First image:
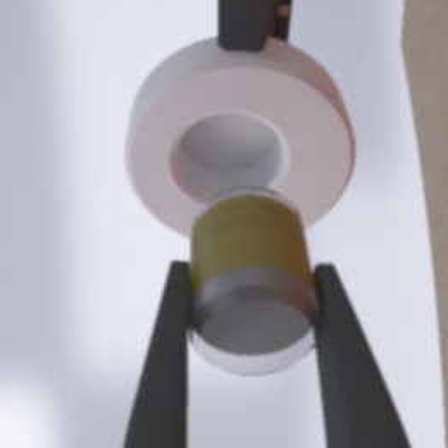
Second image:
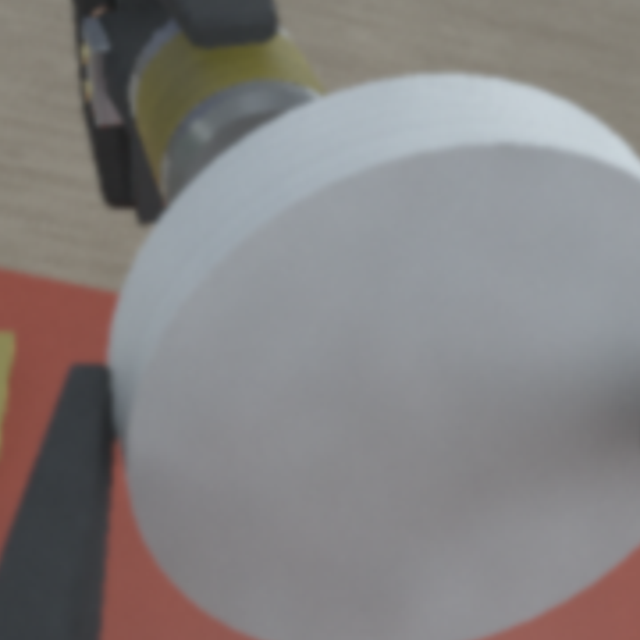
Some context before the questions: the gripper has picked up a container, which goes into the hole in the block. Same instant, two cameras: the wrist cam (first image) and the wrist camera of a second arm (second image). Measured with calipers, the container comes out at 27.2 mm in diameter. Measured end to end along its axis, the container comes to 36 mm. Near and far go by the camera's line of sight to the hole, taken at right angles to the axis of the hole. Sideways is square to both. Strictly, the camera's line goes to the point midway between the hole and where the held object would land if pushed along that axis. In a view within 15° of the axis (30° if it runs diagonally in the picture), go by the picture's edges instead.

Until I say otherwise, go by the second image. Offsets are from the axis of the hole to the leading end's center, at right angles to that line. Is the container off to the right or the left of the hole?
It's off to the left.
